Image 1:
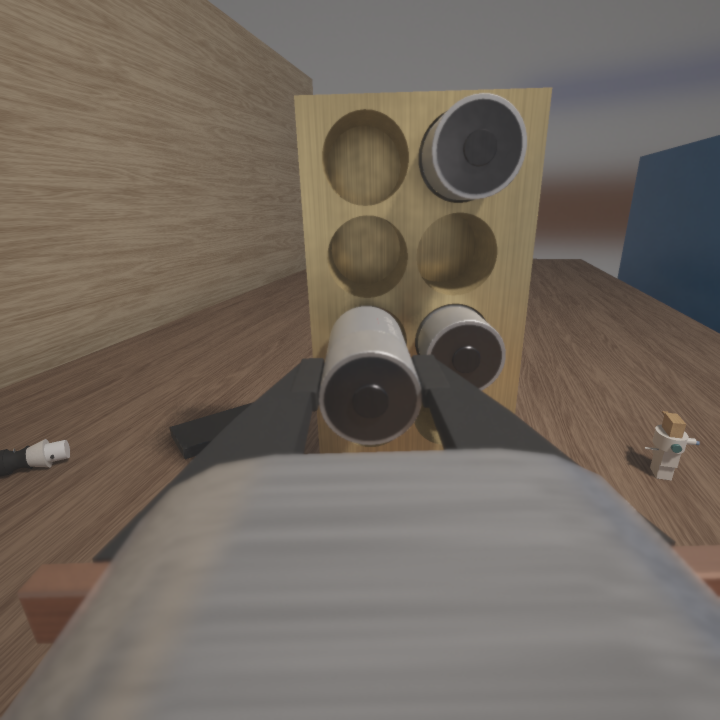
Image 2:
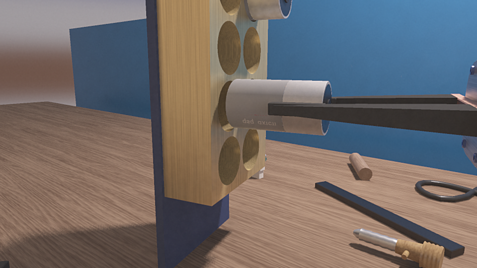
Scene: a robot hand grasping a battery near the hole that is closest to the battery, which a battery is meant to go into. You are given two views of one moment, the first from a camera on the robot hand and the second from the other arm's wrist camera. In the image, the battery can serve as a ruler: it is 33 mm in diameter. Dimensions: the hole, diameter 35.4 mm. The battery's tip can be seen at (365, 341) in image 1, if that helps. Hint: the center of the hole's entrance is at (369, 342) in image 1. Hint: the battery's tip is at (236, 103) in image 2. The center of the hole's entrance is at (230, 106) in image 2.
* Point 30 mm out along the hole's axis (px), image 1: (371, 366)
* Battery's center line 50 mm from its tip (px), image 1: (369, 386)
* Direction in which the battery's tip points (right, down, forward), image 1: [-0.01, -0.35, 0.94]
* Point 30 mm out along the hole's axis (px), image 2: (271, 108)
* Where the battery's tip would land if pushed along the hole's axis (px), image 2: (228, 103)
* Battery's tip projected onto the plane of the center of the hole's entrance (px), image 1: (365, 338)
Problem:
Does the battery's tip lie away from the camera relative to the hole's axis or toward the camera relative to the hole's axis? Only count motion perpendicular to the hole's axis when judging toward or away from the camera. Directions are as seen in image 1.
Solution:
Toward
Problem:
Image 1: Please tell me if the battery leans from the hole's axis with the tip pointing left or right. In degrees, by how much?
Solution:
Left, 0.1°
